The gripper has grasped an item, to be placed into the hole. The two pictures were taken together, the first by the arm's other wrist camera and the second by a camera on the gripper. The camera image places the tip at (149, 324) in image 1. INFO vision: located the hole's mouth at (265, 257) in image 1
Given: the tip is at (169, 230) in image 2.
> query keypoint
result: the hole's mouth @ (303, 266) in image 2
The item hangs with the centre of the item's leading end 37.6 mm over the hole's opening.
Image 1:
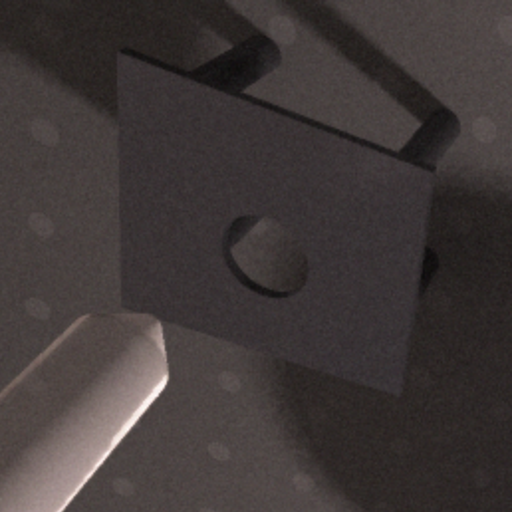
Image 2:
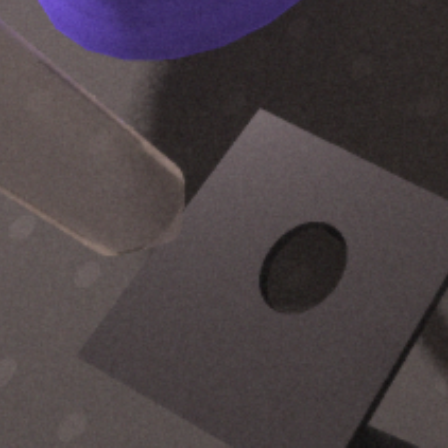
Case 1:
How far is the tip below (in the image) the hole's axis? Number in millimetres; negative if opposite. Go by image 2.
4.5
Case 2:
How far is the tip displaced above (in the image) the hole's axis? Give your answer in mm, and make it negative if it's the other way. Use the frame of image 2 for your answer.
-4.5
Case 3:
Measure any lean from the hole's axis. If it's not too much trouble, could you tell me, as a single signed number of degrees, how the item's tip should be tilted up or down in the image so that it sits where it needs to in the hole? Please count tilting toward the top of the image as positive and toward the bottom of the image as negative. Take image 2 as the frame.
+2°
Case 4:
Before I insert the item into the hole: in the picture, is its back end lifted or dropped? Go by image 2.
Lifted
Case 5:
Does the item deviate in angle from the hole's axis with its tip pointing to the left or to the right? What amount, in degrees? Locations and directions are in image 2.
1 deg left
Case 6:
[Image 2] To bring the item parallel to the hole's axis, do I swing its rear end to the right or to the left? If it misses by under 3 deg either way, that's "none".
none
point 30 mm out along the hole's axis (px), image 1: (189, 336)
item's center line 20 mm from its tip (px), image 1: (75, 403)
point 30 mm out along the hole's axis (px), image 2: (212, 206)
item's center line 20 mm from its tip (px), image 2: (84, 169)
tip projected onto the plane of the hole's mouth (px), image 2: (293, 303)
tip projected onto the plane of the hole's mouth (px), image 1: (253, 225)
